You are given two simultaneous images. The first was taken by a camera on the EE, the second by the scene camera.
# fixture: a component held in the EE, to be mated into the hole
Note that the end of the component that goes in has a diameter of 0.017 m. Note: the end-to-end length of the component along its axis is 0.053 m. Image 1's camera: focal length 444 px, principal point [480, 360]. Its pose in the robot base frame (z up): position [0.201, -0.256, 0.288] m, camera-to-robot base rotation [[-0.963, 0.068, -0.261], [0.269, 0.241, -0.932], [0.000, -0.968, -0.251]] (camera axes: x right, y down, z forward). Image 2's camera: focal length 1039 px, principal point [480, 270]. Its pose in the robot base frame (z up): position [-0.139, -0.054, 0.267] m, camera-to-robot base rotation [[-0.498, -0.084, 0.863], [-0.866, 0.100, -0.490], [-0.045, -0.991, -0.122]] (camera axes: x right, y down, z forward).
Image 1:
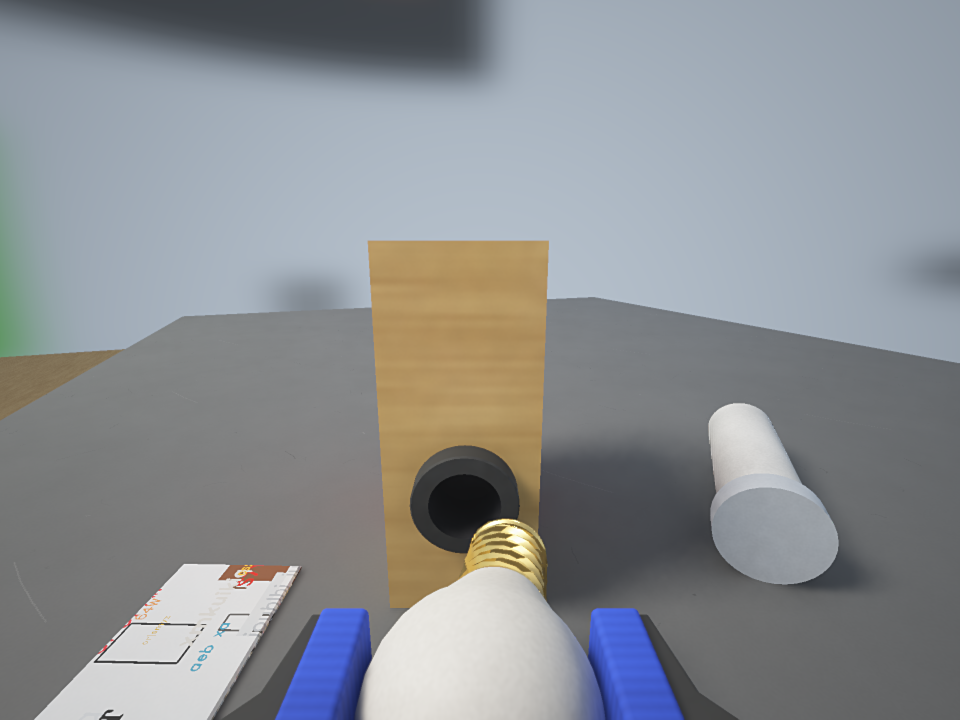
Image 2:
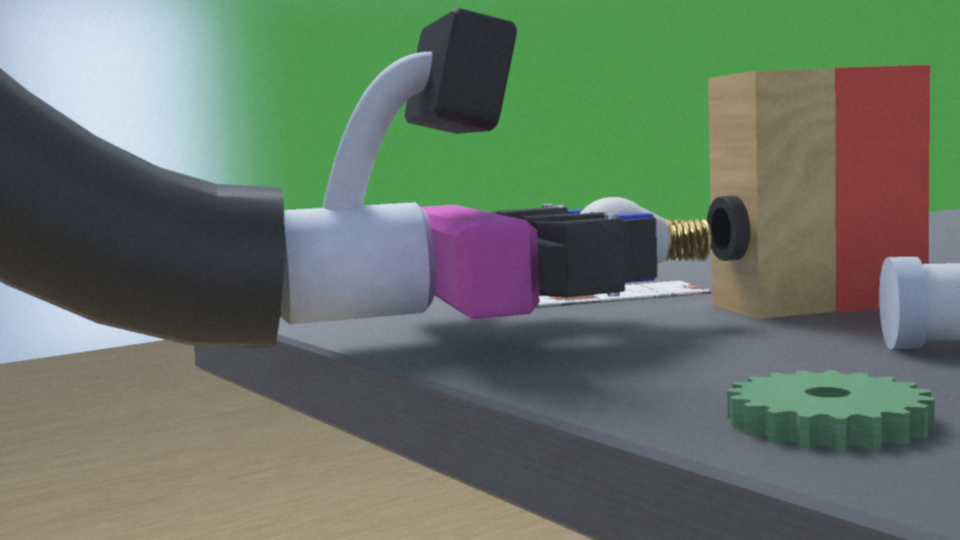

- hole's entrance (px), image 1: [464, 507]
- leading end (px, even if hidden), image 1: [508, 552]
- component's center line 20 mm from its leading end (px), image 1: [496, 622]
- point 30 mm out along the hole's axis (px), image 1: [458, 605]
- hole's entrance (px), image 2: [720, 228]
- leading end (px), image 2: [705, 240]
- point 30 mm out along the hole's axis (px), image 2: [652, 233]
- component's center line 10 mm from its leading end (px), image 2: [680, 240]
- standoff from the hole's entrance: 11.9 mm
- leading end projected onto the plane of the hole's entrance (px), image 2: [732, 238]
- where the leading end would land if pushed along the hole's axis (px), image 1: [505, 519]

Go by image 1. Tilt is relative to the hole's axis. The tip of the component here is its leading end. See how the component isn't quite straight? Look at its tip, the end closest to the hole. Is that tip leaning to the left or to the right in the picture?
Right

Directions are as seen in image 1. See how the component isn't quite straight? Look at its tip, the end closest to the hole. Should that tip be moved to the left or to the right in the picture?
Left

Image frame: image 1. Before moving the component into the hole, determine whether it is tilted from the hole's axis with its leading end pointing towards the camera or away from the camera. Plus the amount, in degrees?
4.2 deg away

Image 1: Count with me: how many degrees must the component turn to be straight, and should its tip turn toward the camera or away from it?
4.2 degrees, toward the camera.

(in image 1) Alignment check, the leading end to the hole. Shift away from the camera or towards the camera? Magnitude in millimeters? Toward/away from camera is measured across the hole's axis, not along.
3.5 mm towards

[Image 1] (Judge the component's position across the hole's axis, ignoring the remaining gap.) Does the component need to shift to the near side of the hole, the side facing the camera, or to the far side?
near

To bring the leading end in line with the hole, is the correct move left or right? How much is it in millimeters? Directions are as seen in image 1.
9.7 mm left

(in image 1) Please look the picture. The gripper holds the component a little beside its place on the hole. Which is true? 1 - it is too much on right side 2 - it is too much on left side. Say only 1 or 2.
1
